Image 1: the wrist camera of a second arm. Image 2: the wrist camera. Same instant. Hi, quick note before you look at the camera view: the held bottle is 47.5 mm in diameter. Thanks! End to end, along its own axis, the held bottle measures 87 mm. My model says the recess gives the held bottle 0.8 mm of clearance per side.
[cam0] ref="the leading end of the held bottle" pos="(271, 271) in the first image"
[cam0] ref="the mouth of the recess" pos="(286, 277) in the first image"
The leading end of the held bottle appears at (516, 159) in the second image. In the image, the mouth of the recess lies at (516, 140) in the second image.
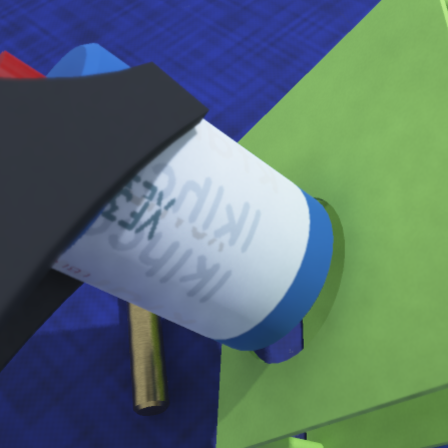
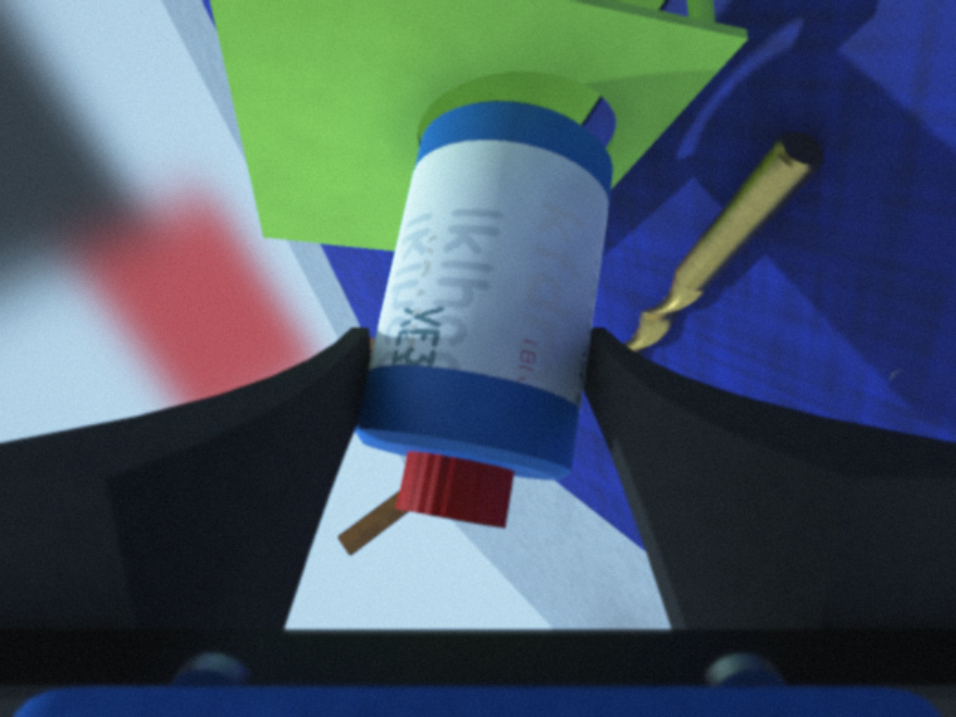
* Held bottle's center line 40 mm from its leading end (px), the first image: (159, 206)
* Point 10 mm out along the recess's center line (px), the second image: (517, 176)
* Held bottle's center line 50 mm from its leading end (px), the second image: (481, 352)
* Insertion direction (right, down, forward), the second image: [0.00, -0.97, 0.24]
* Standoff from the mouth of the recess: 5.2 mm
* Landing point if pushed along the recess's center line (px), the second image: (516, 141)
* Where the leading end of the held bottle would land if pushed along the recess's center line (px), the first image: (286, 276)
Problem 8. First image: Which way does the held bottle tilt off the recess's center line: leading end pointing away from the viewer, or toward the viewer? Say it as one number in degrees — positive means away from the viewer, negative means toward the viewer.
+7
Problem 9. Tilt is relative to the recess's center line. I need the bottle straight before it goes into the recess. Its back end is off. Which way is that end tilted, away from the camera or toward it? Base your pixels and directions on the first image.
Toward the camera.
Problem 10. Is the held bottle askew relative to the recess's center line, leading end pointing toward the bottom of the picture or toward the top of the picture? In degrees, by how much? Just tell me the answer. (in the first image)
Down, 8 deg
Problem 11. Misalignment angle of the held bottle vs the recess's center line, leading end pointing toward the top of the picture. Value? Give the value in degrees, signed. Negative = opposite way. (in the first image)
-8
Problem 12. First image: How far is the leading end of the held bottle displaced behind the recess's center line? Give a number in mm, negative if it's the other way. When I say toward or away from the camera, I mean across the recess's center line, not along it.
+0.1
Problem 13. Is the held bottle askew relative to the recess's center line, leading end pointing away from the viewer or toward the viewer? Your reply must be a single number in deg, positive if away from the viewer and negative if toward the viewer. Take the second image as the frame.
+1
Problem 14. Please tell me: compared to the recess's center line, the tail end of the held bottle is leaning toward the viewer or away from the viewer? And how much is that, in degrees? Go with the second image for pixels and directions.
Toward, 1 deg
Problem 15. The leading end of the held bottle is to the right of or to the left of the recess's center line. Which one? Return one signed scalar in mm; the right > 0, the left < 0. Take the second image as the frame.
0.0
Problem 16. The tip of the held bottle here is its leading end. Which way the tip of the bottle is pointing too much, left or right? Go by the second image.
It points too much to the right.
